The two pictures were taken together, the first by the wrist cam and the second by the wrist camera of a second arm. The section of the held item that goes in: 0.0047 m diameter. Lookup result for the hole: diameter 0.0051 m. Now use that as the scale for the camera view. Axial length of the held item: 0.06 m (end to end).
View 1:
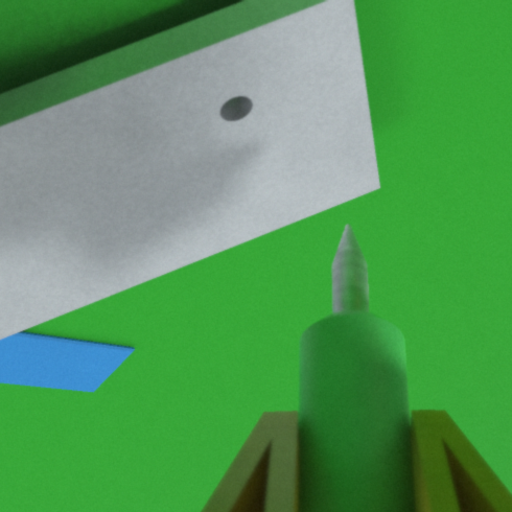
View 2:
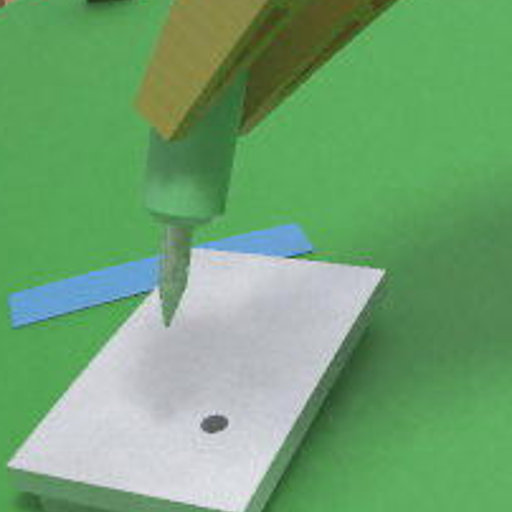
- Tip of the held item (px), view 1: (348, 225)

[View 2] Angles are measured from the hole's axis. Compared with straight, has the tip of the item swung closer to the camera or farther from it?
closer

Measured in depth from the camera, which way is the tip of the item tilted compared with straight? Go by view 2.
Toward the camera
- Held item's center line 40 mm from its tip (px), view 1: (356, 491)
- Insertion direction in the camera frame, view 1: [-0.35, -0.78, 0.51]
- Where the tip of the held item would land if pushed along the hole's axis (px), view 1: (284, 95)
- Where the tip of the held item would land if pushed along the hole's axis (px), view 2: (191, 449)
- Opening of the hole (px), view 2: (214, 423)
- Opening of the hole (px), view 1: (236, 108)
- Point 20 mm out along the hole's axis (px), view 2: (197, 331)

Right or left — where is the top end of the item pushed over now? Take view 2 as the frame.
It is pushed over to the right.

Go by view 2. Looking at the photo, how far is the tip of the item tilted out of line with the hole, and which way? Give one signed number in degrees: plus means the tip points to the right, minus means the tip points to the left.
-16.6°
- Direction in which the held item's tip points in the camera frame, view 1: [0.00, -0.80, 0.60]
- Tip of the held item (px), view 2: (166, 326)

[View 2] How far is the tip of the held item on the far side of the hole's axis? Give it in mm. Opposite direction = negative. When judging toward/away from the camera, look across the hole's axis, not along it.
-6

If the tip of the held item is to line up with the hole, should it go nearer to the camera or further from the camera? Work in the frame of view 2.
Further
